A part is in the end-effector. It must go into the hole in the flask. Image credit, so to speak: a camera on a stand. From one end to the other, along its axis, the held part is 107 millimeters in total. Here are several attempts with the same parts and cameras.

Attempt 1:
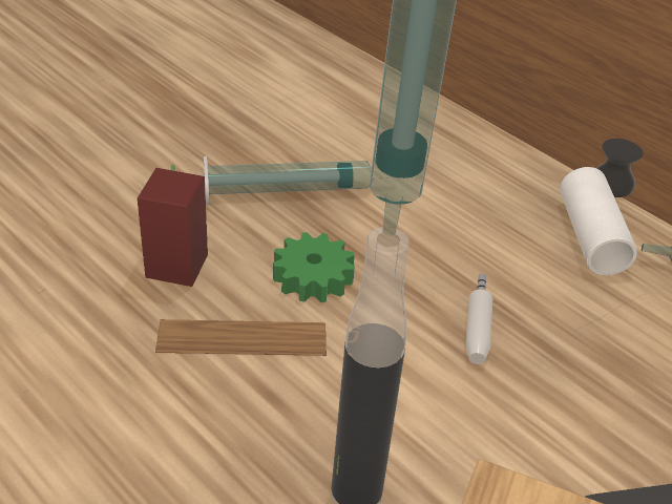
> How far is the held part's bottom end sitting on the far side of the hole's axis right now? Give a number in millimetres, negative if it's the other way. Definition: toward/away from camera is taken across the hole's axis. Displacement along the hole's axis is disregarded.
+1.4
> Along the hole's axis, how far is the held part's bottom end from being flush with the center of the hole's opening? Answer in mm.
1.5 mm

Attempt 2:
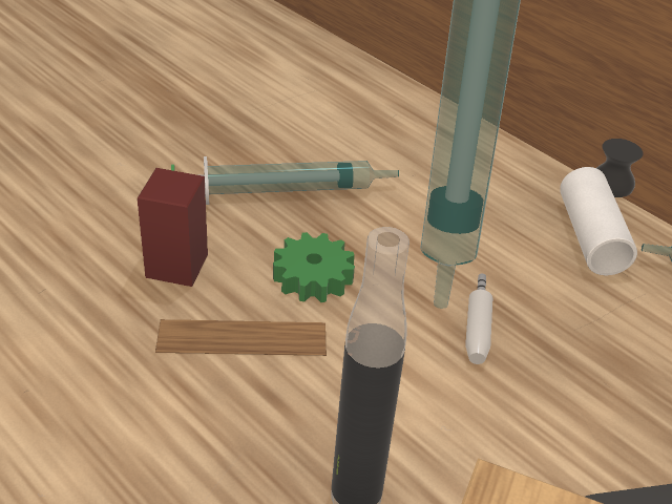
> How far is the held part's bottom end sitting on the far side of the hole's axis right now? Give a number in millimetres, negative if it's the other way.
-21.6
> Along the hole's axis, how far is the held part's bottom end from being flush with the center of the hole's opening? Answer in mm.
0.5 mm

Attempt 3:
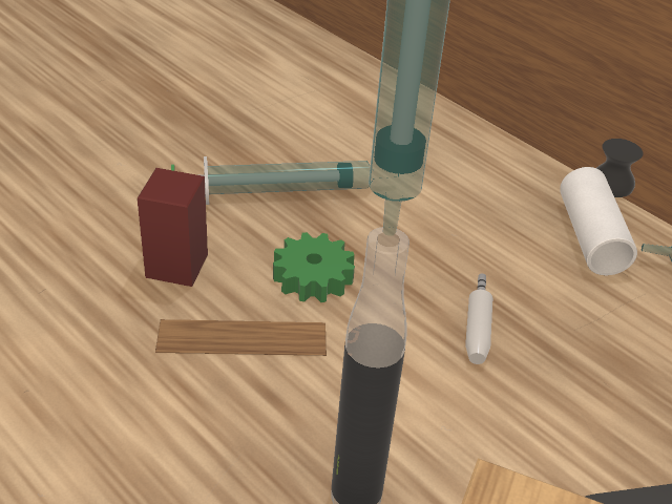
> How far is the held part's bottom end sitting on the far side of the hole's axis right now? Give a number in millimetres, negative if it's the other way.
0.0
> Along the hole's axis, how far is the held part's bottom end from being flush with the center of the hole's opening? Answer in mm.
2.6 mm

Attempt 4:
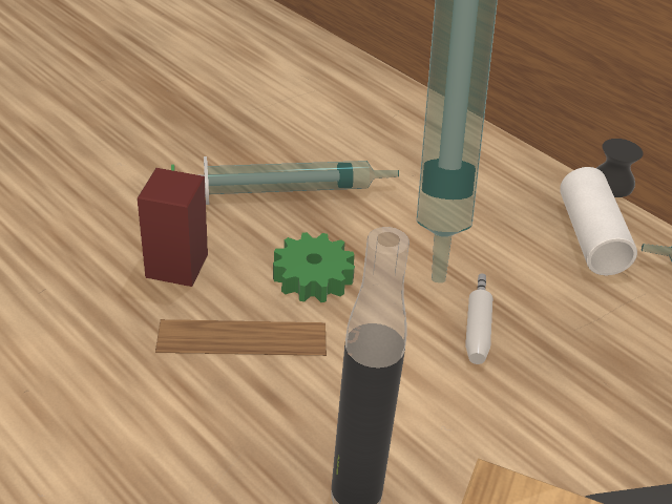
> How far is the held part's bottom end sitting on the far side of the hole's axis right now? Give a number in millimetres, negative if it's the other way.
-16.4
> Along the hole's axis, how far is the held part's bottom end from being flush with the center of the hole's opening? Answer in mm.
3.5 mm

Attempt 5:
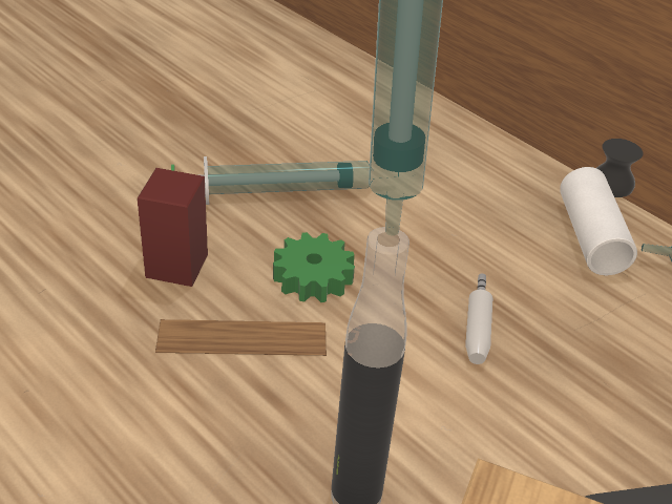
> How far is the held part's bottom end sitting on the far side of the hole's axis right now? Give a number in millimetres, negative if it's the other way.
-3.9
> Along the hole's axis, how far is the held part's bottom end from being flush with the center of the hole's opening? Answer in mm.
6.1 mm

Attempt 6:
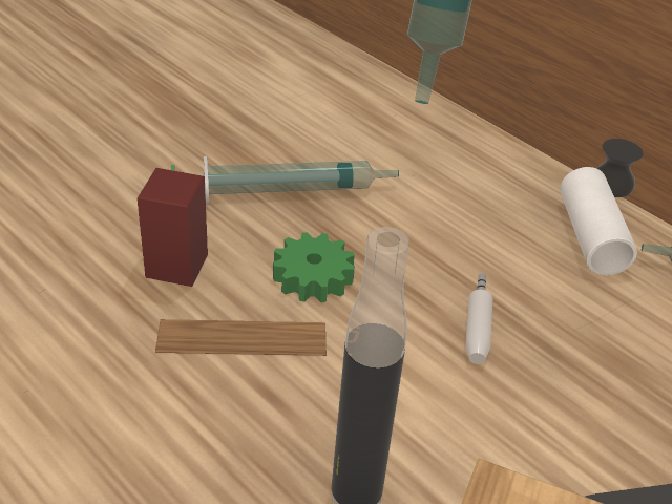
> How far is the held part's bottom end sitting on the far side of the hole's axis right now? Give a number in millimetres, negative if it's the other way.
+10.1
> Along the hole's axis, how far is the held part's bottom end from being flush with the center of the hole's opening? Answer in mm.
35.9 mm
